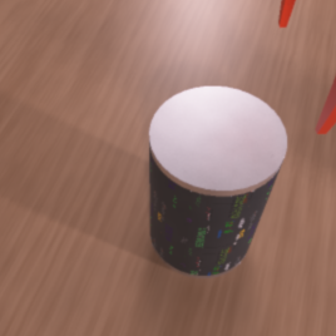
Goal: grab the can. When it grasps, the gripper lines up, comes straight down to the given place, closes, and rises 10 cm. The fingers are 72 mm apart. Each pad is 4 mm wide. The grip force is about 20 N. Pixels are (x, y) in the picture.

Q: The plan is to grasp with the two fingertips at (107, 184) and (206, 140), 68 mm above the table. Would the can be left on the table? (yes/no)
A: yes
